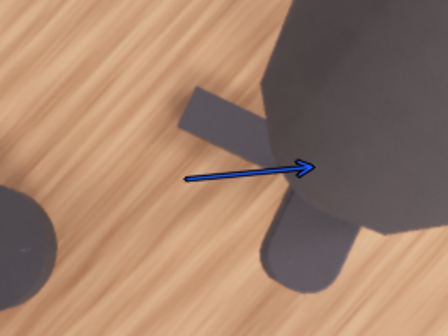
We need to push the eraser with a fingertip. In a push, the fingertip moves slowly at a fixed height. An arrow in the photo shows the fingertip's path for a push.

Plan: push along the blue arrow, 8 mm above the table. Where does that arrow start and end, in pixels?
From (186, 179) to (311, 167)

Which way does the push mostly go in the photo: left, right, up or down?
right

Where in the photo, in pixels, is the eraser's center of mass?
(236, 130)

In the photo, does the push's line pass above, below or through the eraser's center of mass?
Below it

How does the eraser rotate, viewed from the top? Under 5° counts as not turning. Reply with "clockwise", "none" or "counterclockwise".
counterclockwise
